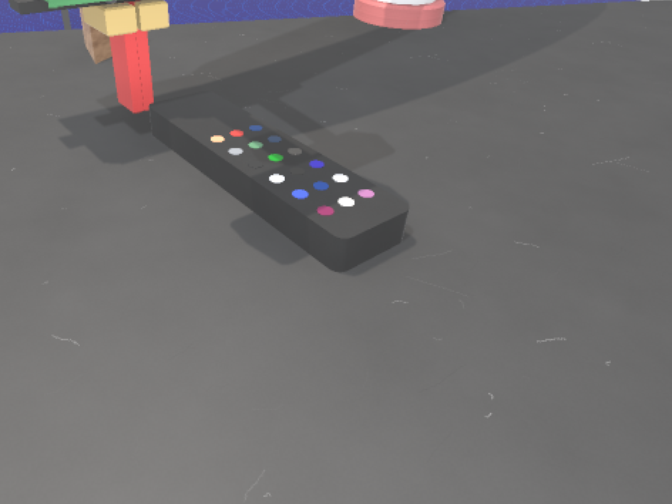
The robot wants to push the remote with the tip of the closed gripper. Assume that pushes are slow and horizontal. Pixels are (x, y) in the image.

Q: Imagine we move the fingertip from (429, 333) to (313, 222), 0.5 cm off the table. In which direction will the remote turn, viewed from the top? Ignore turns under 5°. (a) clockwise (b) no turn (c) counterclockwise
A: b
